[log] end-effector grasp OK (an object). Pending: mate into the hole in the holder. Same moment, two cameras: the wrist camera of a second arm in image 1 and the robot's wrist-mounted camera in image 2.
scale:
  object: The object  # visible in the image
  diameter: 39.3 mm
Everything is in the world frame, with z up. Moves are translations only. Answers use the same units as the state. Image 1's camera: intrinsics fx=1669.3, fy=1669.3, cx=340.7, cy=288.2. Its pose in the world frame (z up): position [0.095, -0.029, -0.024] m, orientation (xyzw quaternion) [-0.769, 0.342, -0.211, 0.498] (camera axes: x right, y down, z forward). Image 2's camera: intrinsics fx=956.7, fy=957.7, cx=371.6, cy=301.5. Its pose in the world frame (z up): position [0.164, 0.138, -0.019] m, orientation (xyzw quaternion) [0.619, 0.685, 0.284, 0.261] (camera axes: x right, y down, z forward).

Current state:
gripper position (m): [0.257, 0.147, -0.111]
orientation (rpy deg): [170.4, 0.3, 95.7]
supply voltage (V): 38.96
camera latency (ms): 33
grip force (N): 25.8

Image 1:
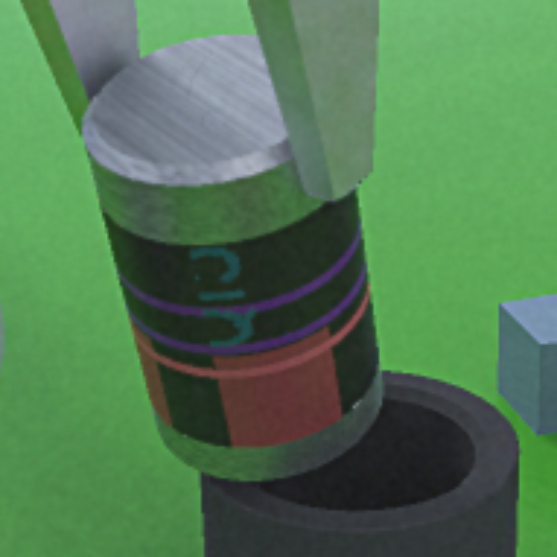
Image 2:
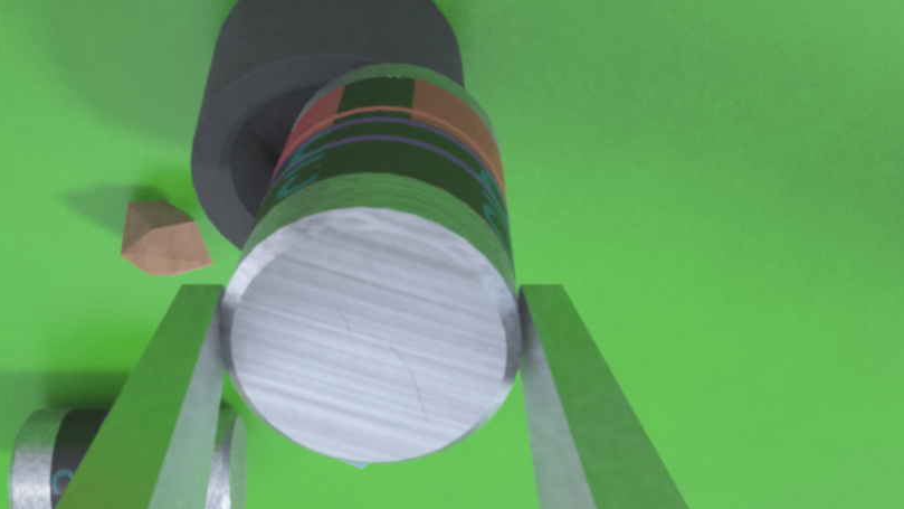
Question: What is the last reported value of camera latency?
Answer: 33 ms

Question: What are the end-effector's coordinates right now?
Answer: [0.257, 0.147, -0.111]

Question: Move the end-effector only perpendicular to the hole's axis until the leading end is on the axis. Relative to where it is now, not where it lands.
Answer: [0.010, -0.011, 0.000]

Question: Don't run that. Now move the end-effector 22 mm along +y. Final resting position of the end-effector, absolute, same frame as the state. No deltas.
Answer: [0.257, 0.169, -0.111]
